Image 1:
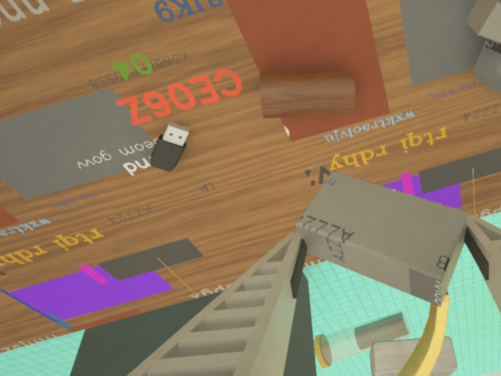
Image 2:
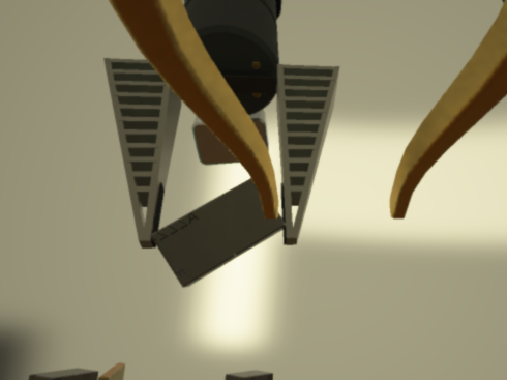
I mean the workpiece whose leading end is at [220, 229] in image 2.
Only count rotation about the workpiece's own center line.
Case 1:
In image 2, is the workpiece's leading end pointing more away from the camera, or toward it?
Toward
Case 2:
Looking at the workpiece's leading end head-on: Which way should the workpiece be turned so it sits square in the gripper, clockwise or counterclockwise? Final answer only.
Clockwise
